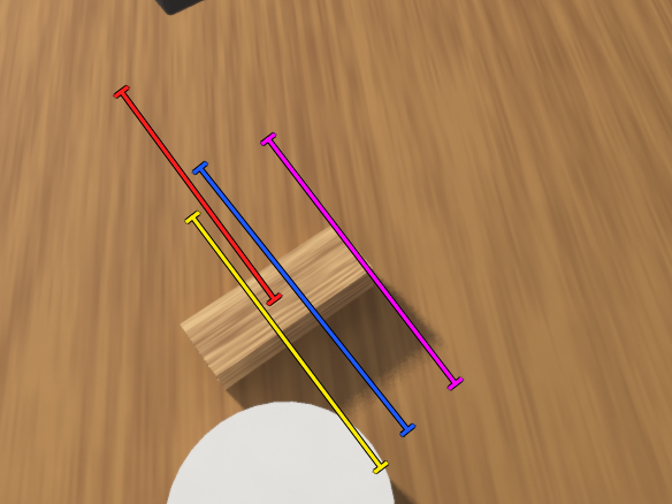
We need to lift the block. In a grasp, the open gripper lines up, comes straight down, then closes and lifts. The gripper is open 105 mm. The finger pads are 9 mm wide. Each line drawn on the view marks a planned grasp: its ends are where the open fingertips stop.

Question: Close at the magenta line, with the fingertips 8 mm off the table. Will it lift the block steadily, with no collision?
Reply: Yes
